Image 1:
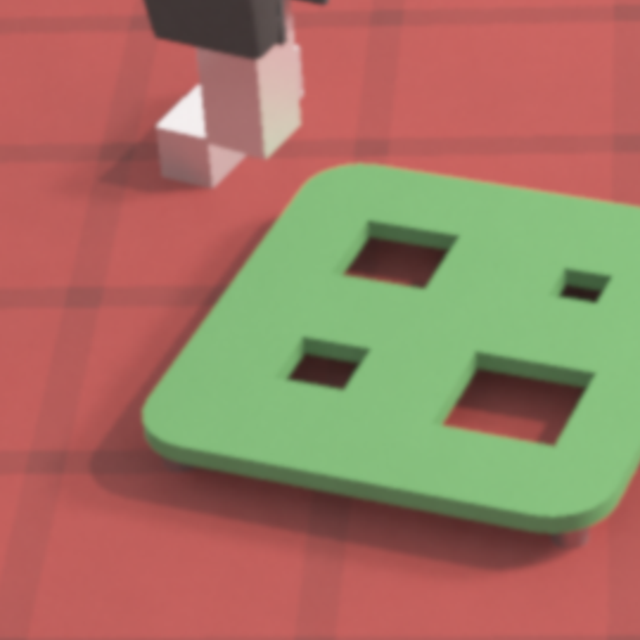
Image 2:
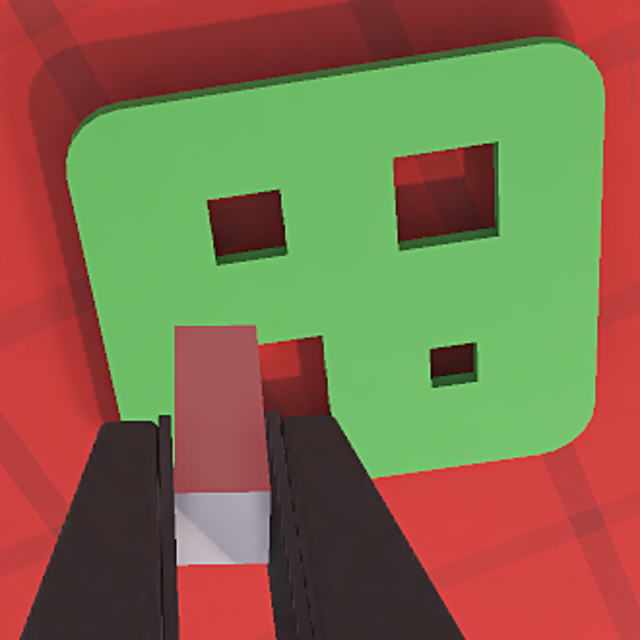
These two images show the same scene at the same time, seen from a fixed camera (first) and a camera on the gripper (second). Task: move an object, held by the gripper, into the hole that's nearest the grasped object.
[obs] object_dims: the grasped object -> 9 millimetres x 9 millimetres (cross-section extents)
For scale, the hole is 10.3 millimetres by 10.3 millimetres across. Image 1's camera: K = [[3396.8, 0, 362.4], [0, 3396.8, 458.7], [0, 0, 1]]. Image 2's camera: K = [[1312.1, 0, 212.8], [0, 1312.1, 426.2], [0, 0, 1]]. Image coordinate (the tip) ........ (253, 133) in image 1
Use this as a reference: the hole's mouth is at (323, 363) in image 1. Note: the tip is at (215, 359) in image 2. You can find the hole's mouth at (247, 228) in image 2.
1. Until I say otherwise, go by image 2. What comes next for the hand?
Roll the object 8° anticlockwise, as seen from its tail end. Shift the object 6 mm to the right and 4 mm away from the viewer. Then guide it straight in.
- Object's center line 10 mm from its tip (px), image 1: (247, 68)
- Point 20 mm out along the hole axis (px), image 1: (313, 241)
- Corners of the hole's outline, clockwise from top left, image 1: (302, 336), (371, 348), (343, 390), (274, 377)
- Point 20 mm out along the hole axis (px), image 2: (259, 299)
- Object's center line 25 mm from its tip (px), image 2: (221, 501)
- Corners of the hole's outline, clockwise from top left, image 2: (206, 200), (280, 189), (288, 255), (216, 265)
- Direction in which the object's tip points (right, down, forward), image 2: [-0.02, -0.60, 0.80]
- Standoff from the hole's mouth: 40 mm
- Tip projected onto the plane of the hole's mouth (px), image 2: (200, 205)
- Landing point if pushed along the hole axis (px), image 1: (276, 381)
